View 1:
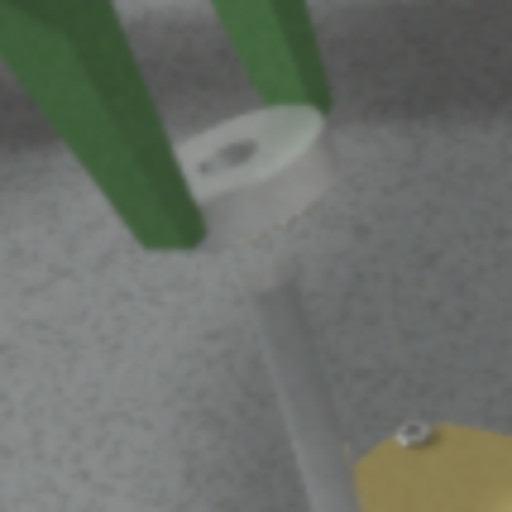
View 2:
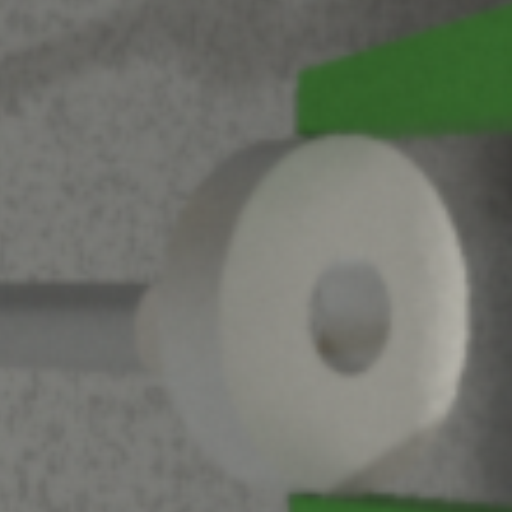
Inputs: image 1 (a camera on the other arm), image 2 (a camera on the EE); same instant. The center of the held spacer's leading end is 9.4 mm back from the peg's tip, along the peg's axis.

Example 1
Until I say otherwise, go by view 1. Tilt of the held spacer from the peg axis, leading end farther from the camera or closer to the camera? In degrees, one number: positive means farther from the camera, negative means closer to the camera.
-10
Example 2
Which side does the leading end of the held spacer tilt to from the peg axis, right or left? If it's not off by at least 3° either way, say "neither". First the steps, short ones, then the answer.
Leading end at (251, 200)
10 mm back along its center line: (210, 123)
If it were straight, that would be at (228, 123)
The difference has a component of 16.6 px left
At about 9.25 px/mm, that's 16.6 / 9.25 = 1.8 mm
Its tail end leans asin(1.8 / 10) = 10° that way, so its leading end points right
Final answer: Right
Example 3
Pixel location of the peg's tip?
(267, 275)
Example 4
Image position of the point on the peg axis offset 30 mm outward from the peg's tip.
(196, 43)
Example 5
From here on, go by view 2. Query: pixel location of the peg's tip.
(160, 329)
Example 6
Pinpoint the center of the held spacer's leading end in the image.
(283, 314)
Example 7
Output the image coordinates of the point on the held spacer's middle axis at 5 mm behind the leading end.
(343, 315)
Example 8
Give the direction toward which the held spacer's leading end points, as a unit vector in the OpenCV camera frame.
[-0.58, -0.01, 0.82]
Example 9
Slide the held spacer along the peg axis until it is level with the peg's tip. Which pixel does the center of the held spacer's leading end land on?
(160, 311)
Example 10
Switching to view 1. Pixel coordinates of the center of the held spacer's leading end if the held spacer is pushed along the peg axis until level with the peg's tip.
(272, 269)
